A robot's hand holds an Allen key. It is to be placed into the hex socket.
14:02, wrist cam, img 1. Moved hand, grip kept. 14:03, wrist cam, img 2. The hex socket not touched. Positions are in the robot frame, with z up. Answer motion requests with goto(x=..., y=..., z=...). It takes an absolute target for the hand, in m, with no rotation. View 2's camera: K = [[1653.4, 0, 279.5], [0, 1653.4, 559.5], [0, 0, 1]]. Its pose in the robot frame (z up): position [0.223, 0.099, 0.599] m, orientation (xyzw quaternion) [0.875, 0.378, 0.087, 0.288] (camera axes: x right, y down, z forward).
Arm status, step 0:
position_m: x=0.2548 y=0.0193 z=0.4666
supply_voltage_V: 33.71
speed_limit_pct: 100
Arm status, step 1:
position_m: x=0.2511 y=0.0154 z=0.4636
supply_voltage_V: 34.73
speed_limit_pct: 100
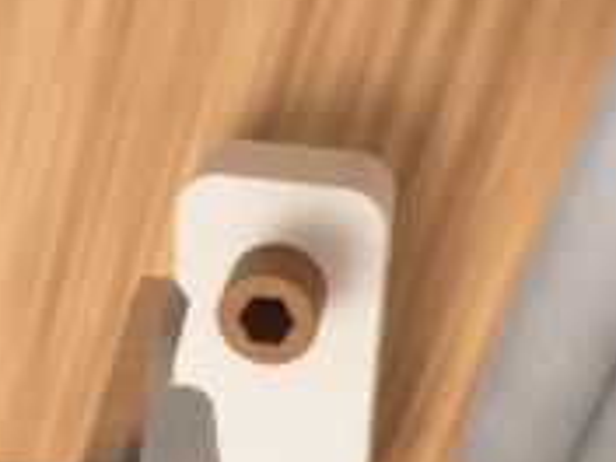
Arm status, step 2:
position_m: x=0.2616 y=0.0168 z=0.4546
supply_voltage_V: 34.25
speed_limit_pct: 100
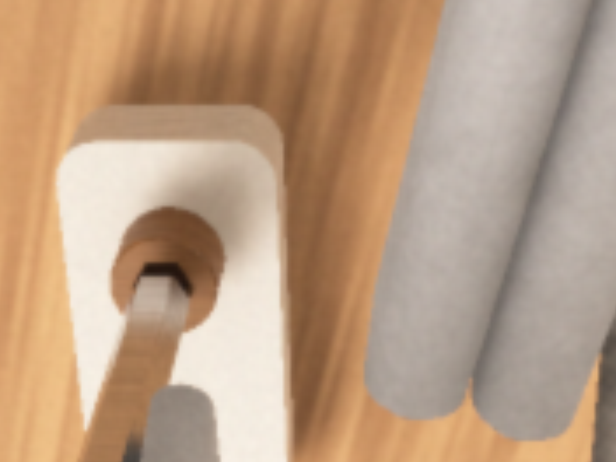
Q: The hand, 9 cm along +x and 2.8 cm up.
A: goto(x=0.3516, y=0.0168, z=0.4826)
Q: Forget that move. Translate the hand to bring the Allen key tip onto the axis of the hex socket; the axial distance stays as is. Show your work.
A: Now at x=0.2616 y=0.0168 z=0.4546
Move by x=0.0001 y=-0.0001 z=0.0000
x: 0.2616 + 0.0001 = 0.2617
y: 0.0168 - 0.0001 = 0.0167
z: 0.4546 + 0.0000 = 0.4546
Answer: goto(x=0.2617, y=0.0167, z=0.4546)
